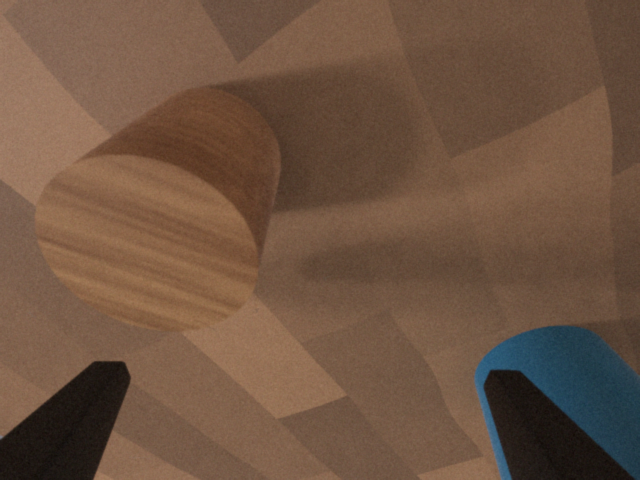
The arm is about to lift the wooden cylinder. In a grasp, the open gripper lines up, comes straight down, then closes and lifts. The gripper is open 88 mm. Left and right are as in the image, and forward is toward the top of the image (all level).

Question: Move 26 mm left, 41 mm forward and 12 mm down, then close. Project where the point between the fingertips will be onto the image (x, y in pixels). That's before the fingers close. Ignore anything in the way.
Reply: (184, 203)

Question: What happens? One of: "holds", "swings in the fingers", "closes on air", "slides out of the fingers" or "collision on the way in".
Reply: holds
